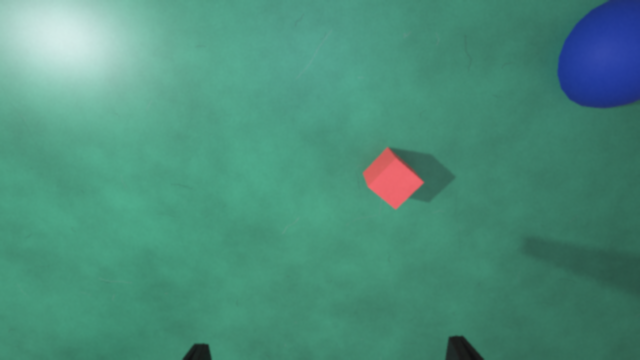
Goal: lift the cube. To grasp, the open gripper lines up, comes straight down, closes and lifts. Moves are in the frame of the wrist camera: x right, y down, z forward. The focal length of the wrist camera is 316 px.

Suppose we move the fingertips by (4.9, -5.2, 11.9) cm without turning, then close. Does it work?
Yes

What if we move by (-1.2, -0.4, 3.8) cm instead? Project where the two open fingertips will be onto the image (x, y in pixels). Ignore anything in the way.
(214, 300) and (385, 294)
